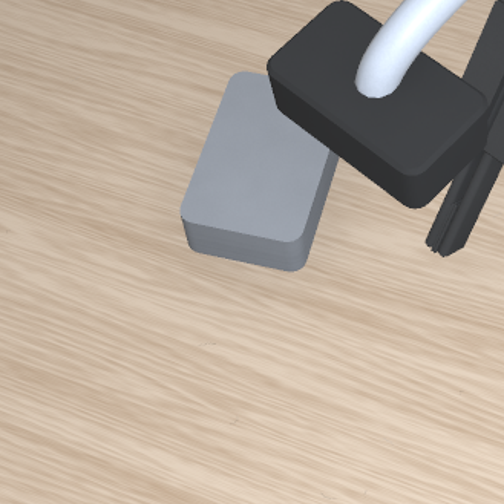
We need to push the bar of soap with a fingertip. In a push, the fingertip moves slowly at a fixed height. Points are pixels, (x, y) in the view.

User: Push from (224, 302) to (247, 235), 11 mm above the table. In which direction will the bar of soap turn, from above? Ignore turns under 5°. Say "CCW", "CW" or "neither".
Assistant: neither

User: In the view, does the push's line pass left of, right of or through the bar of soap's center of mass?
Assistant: Through it

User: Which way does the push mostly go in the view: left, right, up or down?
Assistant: up
